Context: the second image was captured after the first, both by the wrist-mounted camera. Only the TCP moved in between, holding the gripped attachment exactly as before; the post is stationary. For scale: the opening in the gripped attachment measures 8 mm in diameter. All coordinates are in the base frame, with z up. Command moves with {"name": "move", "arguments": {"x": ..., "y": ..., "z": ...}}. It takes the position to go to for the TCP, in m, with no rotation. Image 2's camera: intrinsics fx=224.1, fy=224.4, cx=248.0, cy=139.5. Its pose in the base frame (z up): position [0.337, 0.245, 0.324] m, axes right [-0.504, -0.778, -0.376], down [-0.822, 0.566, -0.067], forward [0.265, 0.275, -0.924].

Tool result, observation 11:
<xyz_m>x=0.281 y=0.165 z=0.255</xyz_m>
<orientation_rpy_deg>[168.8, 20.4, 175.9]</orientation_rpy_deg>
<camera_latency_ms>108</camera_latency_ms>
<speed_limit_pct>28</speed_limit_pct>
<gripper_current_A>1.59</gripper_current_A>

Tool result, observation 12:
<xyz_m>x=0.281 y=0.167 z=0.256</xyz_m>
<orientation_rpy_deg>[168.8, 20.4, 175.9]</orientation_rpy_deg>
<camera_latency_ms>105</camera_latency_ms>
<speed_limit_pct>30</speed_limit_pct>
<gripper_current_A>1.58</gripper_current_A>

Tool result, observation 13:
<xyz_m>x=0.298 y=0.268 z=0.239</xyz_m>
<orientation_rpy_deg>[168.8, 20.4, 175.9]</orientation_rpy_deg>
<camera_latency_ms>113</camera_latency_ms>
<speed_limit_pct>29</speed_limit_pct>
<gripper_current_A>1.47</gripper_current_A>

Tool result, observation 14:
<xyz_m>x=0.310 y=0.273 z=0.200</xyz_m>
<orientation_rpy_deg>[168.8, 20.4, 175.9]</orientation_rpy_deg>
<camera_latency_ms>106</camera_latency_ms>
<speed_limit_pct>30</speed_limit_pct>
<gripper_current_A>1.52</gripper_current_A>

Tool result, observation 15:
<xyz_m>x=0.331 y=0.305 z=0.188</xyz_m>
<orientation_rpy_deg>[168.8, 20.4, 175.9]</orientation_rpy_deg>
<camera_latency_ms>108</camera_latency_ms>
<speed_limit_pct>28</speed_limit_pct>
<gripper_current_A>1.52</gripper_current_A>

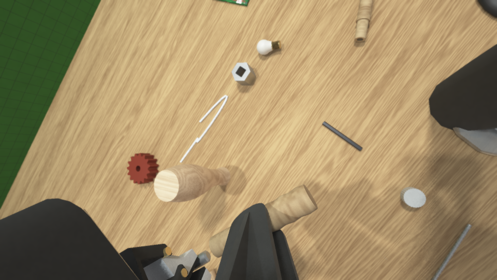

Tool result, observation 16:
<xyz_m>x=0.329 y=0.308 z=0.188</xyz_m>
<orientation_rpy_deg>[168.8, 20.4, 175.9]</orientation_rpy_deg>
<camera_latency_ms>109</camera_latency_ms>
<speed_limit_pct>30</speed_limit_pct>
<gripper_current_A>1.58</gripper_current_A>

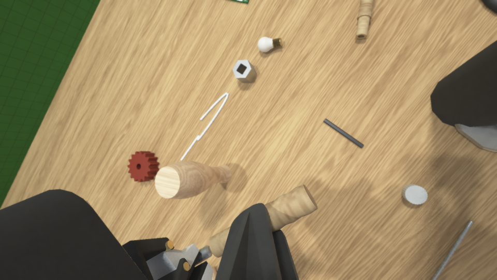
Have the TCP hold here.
{"name": "move", "arguments": {"x": 0.329, "y": 0.308, "z": 0.188}}

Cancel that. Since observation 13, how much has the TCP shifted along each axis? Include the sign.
x=0.031 y=0.040 z=-0.051

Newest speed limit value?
30%
